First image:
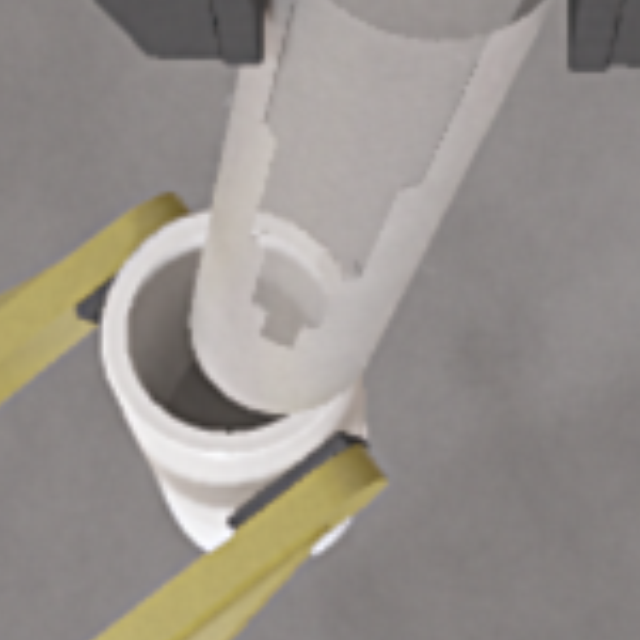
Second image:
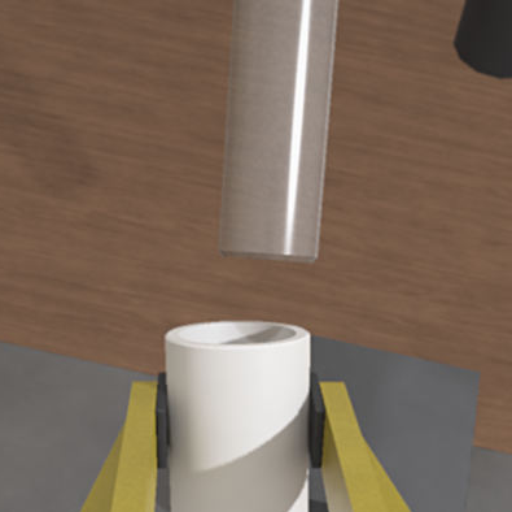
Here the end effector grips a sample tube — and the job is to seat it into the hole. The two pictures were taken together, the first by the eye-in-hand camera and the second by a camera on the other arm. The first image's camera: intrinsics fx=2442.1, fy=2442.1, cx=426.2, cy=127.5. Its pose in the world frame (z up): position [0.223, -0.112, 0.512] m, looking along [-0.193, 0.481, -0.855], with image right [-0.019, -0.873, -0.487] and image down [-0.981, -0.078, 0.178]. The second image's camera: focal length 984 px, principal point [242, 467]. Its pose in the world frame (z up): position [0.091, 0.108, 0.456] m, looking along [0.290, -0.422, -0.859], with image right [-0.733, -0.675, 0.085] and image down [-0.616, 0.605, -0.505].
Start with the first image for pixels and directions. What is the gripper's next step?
Tilt the sample tube's tail end 8 degrees left, pivoting on its tip. Shift the sample tube 5.8 mm left and 2.7 mm up in the image. Then push it straight in.
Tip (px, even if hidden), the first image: [282, 324]
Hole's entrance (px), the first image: [230, 330]
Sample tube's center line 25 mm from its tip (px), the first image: [308, 252]
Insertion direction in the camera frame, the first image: [-0.01, 0.33, 0.94]
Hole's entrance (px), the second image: [237, 333]
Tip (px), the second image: [267, 259]
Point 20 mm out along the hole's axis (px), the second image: [236, 216]
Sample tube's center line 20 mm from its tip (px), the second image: [275, 140]
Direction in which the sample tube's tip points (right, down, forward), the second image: [-0.07, 0.98, 0.21]
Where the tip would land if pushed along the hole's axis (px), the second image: [267, 329]
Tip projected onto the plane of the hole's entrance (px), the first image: [288, 356]

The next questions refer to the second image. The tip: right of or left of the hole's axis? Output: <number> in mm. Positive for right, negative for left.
5.4
